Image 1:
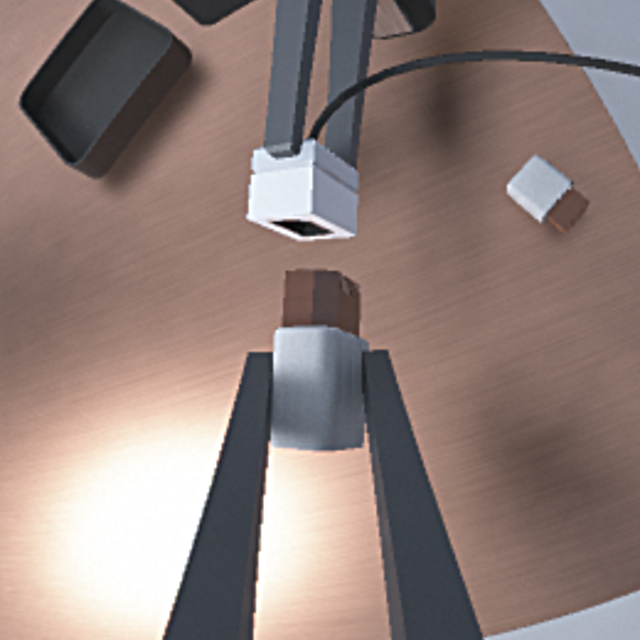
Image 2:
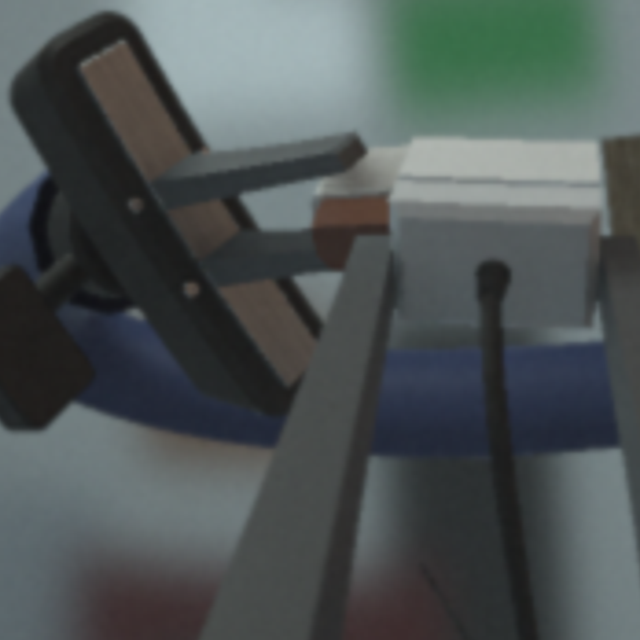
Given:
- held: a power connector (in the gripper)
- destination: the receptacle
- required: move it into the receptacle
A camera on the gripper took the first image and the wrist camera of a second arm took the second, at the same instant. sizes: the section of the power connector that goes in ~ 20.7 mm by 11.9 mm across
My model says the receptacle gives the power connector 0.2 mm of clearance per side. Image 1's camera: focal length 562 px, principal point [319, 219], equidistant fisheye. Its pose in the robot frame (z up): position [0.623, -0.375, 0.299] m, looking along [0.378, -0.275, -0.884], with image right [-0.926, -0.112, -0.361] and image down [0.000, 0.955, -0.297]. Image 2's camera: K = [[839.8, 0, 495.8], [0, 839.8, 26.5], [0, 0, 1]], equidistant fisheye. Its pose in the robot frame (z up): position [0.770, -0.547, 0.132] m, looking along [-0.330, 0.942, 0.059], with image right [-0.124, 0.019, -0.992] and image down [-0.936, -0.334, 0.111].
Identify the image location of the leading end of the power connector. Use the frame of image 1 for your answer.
[327, 279]

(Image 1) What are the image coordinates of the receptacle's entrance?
[304, 228]

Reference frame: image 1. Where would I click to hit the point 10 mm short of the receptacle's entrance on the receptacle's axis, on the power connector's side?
[302, 259]

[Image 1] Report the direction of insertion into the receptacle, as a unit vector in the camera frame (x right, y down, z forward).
[0.05, -0.97, 0.25]

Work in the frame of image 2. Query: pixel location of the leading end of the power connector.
[361, 248]

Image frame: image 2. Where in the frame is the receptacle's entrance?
[504, 197]

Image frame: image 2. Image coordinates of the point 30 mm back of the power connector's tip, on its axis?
[378, 188]

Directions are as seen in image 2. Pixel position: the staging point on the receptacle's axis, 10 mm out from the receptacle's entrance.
[508, 171]

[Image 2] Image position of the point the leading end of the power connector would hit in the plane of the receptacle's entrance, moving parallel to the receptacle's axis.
[337, 307]

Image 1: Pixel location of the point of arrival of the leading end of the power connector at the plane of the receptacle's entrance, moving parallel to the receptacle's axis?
[331, 191]

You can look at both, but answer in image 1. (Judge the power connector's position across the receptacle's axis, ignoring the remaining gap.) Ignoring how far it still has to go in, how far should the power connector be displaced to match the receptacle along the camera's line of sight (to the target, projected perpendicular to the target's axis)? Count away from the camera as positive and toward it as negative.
+41 mm

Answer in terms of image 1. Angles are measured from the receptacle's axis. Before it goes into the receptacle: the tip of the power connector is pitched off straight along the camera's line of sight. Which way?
Away from the lens

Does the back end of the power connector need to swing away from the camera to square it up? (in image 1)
Yes

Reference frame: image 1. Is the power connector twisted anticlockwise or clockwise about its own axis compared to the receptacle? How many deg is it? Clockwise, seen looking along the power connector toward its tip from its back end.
clockwise, 5°

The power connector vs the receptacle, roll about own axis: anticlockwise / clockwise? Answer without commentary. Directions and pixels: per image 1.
clockwise

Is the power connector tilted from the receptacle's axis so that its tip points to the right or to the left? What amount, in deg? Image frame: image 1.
0°

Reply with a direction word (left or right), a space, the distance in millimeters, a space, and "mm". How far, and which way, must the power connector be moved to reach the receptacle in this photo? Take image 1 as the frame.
left 7 mm

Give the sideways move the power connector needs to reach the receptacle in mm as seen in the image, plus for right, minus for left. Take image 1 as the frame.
-7 mm

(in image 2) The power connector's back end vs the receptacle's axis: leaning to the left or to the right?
left

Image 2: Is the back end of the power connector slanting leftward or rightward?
It slants leftward.

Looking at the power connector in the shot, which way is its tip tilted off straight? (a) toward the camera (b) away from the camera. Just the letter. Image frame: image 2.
a

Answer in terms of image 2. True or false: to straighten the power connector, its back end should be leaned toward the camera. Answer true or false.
true
